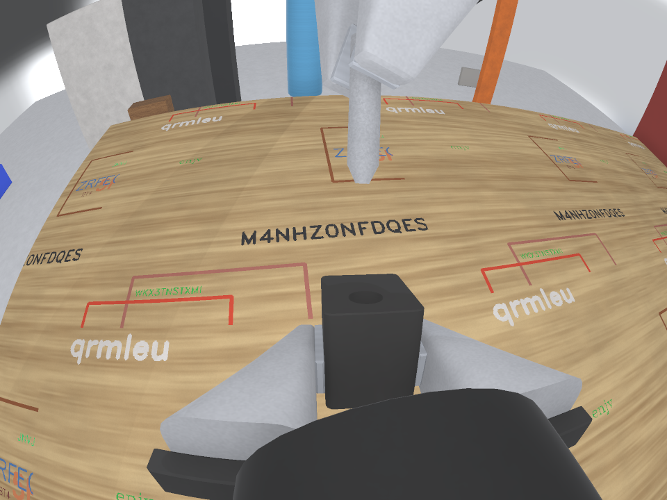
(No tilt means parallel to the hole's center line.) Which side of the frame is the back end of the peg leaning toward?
Right
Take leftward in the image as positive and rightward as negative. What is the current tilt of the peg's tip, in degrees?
2°
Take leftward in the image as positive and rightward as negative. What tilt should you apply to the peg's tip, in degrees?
-2°
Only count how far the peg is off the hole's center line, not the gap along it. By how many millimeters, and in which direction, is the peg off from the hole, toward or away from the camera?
6.0 mm toward the camera
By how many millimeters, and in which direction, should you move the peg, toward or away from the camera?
6.0 mm away from the camera
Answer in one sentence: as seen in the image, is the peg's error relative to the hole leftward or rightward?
Its error is leftward.
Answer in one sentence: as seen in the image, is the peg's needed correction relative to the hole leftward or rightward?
Its needed correction is rightward.
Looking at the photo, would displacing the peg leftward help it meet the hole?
No
